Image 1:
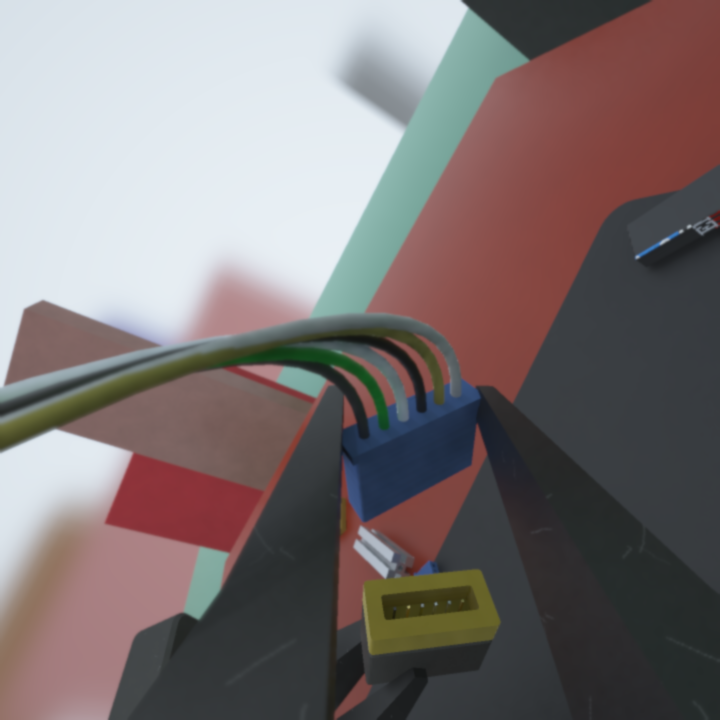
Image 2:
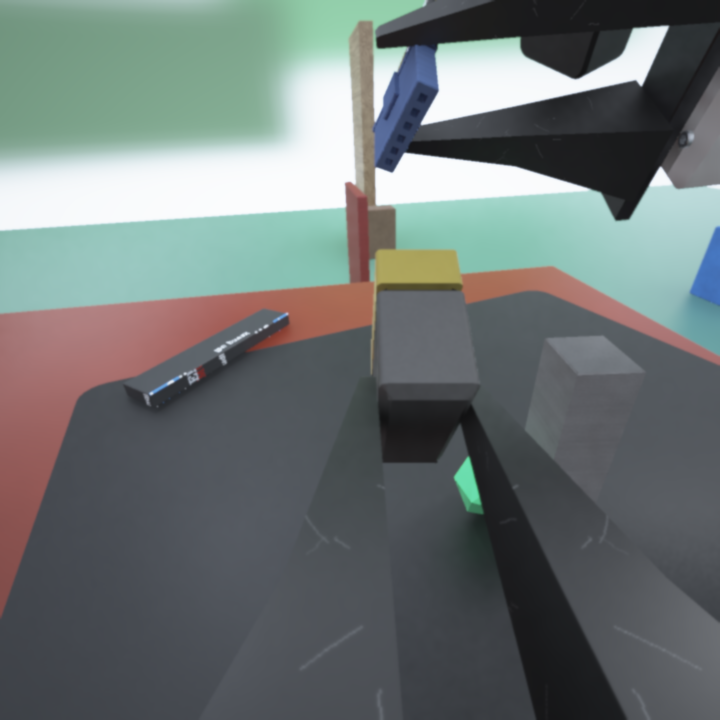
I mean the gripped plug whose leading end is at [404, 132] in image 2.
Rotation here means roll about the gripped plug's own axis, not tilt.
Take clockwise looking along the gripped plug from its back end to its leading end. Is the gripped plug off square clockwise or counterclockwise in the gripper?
counterclockwise
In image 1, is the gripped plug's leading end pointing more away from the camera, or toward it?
away
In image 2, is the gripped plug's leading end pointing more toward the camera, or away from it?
toward
